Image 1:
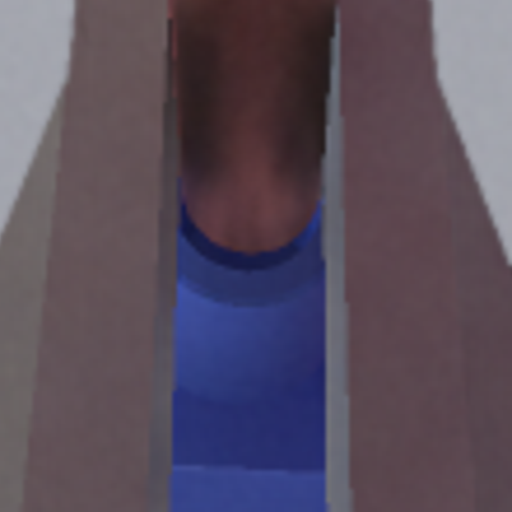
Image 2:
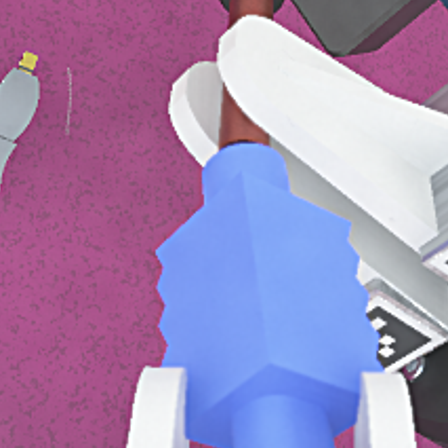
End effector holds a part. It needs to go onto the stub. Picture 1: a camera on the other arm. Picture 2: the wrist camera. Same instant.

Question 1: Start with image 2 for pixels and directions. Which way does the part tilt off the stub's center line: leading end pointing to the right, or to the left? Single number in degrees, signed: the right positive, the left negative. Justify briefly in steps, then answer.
Leading end at x=243, y=171
30 mm back along its center line: x=273, y=370
If it were straight, that would be at x=234, y=361
The difference has a component of 39.4 px to the right
At about 9.1 px/mm, that's 39.4 / 9.1 = 4.3 mm
Its tail end leans asin(4.3 / 30) = 8° that way, so its leading end points to the left
=> -8
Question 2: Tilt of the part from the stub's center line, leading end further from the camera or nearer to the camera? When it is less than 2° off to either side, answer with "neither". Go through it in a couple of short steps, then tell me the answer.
If it were straight, the part would be seen about 43° from end-on
It's seen about 47° from end-on
Its tail end leans 47 - 43 = 4° further from the camera, so its leading end points nearer to the camera
=> Nearer
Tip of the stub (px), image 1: x=251, y=179
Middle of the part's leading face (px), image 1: x=247, y=197
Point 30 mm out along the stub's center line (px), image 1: x=249, y=359
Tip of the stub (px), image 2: x=243, y=159
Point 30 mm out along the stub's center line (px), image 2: x=234, y=343
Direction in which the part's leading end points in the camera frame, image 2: [-0.11, -0.69, 0.71]
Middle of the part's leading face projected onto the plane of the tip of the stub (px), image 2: x=244, y=158
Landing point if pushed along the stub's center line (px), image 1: x=247, y=179
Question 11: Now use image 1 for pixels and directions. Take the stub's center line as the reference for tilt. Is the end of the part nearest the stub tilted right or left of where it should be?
right
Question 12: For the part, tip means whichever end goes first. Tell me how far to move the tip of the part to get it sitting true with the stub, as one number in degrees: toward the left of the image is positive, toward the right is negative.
2°
